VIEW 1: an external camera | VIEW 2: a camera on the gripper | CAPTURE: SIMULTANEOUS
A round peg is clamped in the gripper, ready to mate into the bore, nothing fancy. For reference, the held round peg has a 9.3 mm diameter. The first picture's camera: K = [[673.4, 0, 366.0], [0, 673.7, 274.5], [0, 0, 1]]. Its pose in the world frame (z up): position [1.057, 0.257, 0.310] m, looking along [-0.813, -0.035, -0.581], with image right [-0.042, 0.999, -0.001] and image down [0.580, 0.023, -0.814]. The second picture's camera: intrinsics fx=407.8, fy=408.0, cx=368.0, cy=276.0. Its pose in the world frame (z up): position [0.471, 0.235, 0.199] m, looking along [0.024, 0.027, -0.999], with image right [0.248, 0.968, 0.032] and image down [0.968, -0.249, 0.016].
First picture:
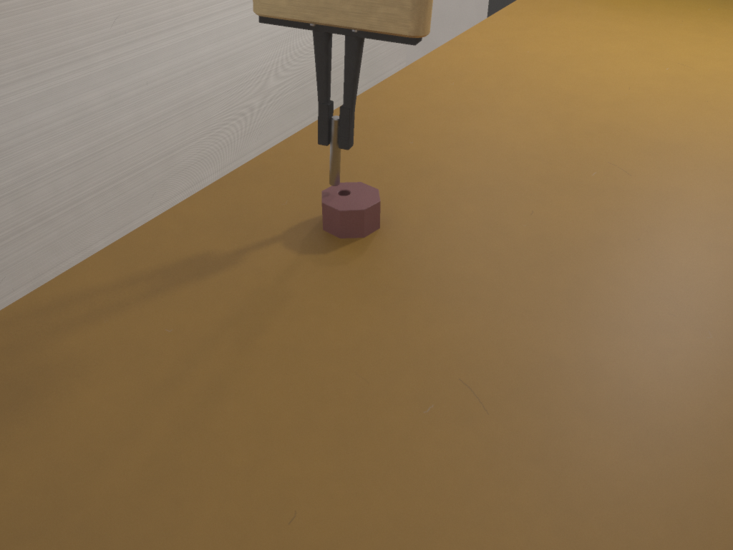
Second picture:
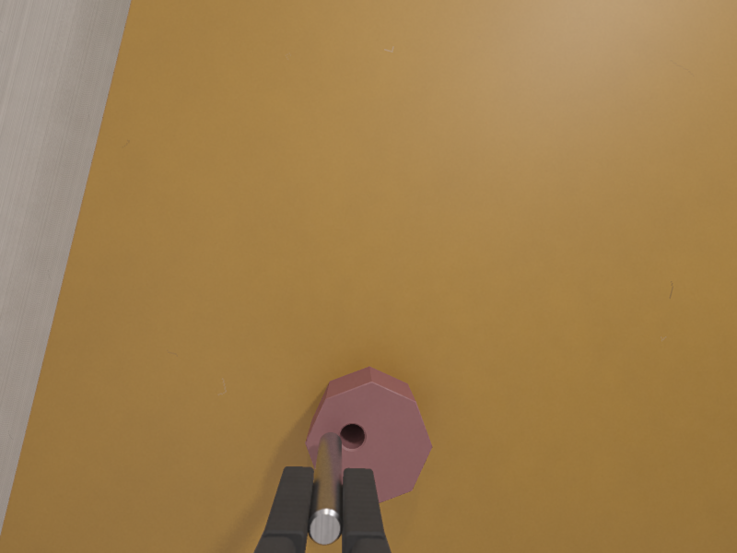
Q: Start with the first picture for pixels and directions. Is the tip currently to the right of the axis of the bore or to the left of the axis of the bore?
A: left

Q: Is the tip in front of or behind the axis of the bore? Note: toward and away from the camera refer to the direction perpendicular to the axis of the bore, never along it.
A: behind

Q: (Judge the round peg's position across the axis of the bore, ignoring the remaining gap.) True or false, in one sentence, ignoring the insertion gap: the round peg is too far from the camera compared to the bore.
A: True, it is too far from the camera.

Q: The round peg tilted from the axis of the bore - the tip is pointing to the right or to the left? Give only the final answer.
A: left

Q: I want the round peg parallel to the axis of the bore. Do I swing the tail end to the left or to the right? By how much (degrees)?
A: 3.1° left

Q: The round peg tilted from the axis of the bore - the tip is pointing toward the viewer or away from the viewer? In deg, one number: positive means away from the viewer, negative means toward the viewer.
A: -2.3

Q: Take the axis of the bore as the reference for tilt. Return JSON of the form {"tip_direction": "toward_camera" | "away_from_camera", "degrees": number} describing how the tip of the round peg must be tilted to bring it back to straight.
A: {"tip_direction": "away_from_camera", "degrees": 2.3}
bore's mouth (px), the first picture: [344, 192]
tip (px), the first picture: [334, 184]
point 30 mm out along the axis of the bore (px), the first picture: [343, 161]
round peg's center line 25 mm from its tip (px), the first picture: [335, 157]
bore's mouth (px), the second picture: [352, 437]
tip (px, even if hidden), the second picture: [330, 443]
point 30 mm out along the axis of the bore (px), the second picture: [351, 472]
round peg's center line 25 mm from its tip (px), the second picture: [328, 469]
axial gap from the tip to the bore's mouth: 6.6 mm
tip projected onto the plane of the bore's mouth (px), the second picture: [331, 436]
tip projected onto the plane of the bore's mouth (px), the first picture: [334, 190]
